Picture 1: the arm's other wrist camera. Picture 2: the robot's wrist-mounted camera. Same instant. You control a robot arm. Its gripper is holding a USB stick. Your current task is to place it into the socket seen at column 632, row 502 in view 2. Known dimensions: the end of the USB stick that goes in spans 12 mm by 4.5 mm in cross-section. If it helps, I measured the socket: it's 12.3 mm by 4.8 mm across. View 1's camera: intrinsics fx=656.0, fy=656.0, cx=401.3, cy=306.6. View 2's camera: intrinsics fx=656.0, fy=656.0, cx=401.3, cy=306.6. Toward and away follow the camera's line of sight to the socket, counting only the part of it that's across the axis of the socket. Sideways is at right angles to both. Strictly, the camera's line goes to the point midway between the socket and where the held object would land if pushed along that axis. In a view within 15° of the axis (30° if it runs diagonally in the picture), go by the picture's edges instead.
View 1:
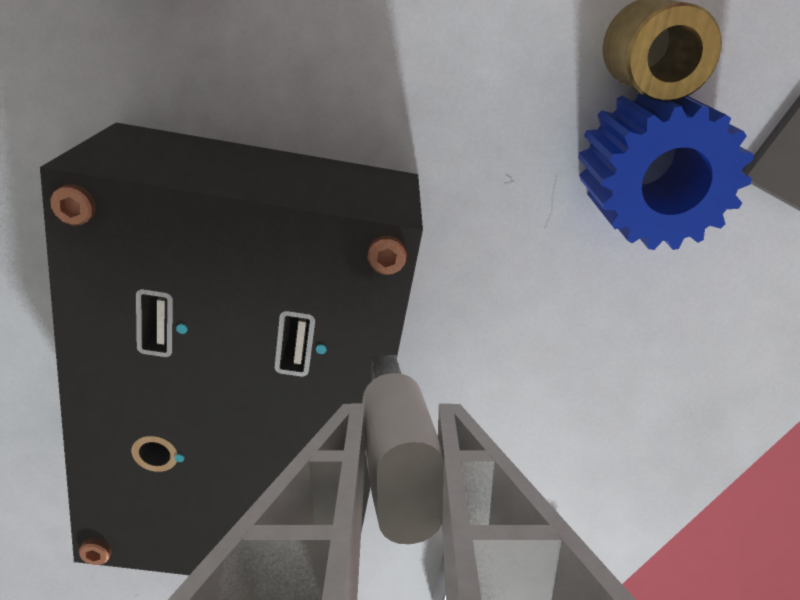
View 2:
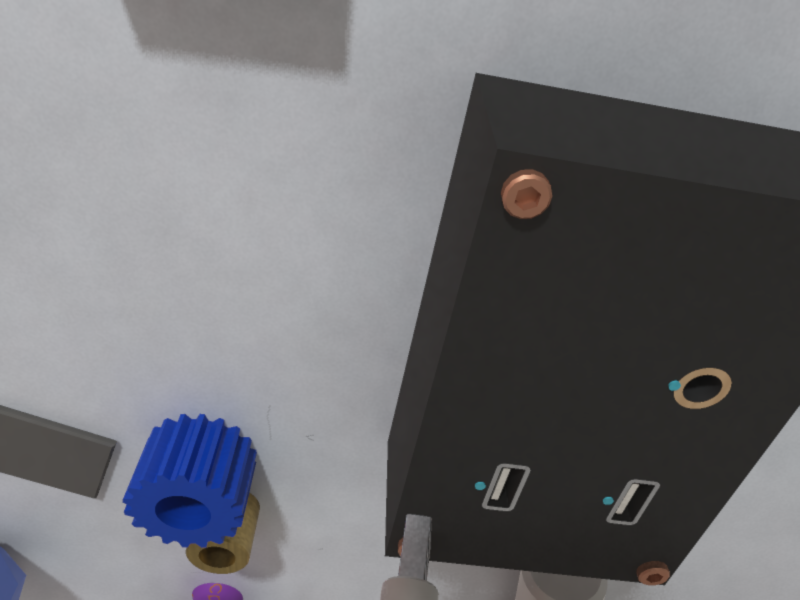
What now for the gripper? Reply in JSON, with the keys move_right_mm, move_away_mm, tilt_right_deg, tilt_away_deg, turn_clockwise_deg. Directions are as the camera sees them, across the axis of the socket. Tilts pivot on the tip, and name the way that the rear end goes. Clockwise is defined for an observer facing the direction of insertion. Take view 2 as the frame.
{"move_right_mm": 41.0, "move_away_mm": 16.0, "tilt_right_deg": 9, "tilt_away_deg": -6, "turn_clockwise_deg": 10}
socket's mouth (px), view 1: (154, 324)
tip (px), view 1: (384, 385)
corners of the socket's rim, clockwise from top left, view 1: (141, 293), (167, 297), (167, 353), (141, 349)
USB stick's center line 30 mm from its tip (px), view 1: (408, 484)
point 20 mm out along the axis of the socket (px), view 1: (113, 385)
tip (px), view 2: (419, 530)
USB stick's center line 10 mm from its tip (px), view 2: (412, 584)
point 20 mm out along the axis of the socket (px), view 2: (663, 596)
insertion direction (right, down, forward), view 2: [0.00, -0.59, 0.80]
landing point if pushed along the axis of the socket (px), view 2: (418, 481)
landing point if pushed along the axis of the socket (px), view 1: (385, 352)
